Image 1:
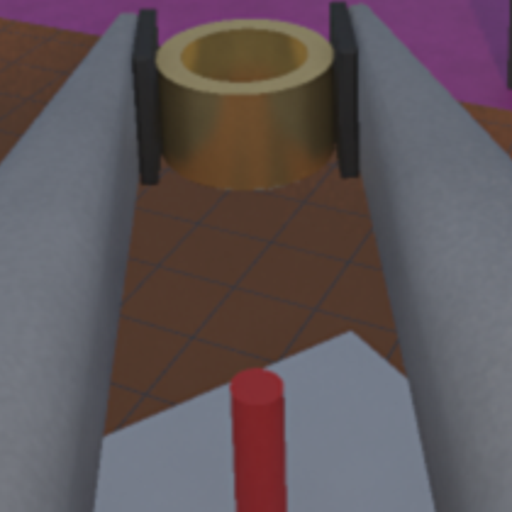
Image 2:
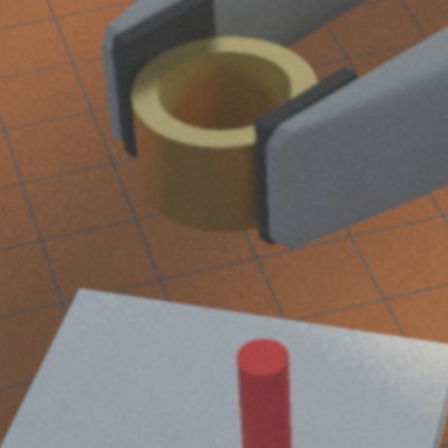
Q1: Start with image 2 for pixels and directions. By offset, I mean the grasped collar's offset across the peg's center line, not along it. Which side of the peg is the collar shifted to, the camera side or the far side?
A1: The camera side, 2.7 mm.
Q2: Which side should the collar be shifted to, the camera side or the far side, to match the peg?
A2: The far side, 2.7 mm.
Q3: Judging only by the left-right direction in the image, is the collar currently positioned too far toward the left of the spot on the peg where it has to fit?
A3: Yes
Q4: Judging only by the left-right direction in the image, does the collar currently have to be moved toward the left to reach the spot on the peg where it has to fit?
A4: No
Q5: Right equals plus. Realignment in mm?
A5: 3.0 mm
